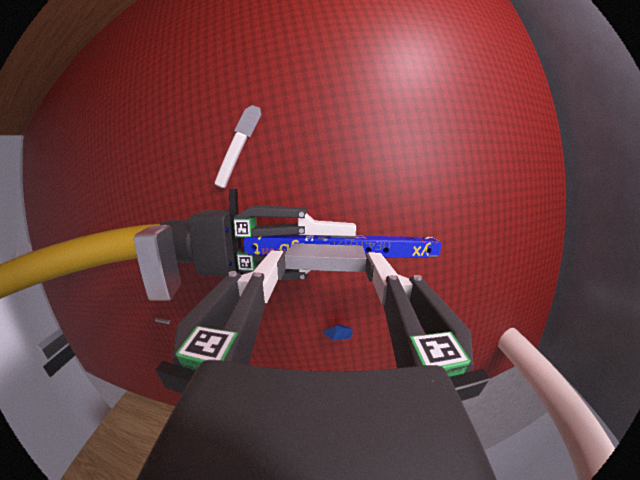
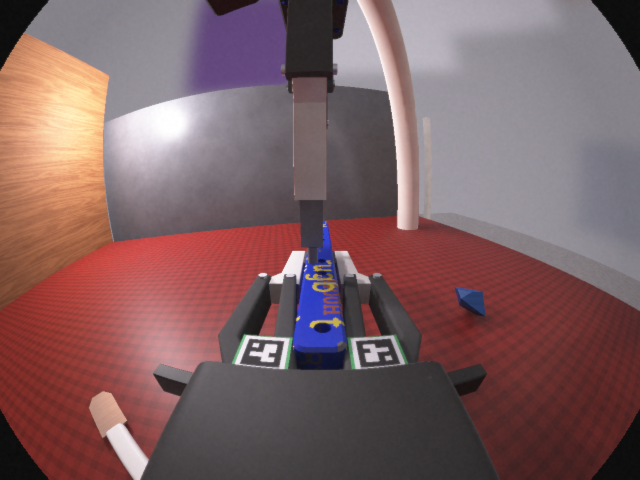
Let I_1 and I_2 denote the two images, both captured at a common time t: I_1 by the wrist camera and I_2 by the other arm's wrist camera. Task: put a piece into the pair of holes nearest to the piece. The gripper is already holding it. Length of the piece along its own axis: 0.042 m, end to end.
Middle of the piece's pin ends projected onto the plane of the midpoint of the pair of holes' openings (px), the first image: (327, 244)
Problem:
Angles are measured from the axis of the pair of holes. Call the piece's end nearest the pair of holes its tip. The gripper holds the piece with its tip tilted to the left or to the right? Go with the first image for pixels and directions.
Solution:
The tip is tilted to the right.
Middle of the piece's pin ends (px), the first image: (328, 246)
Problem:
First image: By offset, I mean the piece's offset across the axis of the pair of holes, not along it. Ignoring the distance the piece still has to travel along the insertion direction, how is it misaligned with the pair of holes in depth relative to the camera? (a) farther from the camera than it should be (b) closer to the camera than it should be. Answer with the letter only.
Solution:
b
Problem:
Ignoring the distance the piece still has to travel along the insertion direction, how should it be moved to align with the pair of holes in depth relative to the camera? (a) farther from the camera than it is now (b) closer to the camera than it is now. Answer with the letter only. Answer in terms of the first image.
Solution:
a
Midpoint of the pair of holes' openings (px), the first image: (344, 249)
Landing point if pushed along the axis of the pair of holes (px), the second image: (314, 256)
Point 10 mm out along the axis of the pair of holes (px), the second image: (321, 234)
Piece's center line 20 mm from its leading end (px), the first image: (326, 253)
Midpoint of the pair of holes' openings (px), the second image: (321, 248)
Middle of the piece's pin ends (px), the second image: (314, 247)
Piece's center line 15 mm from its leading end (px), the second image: (313, 224)
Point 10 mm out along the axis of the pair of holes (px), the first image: (344, 253)
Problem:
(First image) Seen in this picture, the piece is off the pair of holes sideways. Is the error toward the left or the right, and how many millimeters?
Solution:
Toward the left, 14.1 mm
